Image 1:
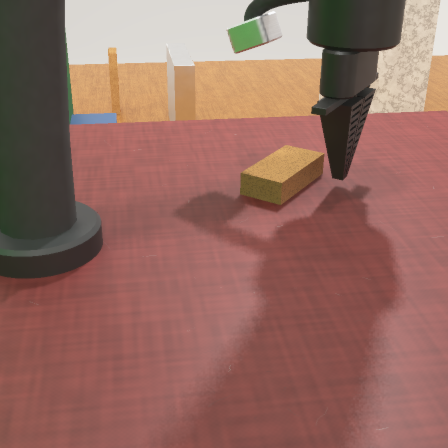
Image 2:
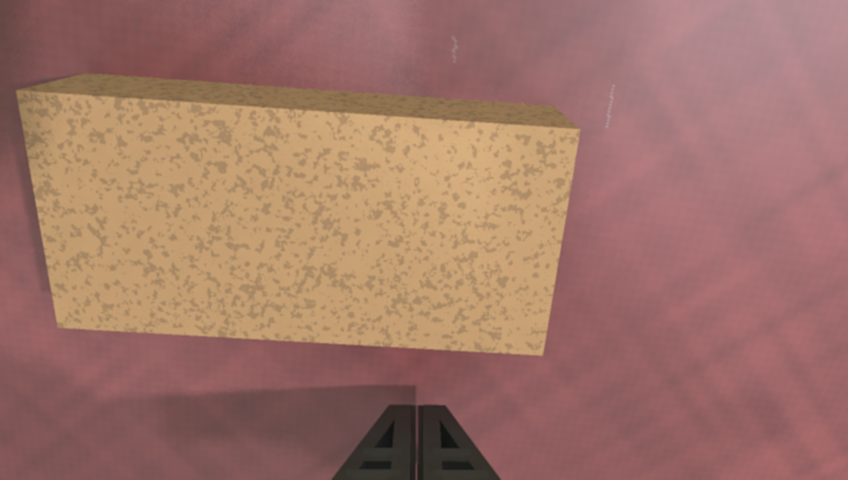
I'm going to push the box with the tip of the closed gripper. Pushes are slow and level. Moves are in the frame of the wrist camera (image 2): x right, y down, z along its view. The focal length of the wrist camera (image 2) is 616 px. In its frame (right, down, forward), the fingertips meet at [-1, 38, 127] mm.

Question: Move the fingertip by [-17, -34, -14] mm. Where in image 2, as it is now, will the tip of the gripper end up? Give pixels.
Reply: [322, 259]

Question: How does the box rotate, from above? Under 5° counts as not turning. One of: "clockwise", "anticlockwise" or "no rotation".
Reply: no rotation
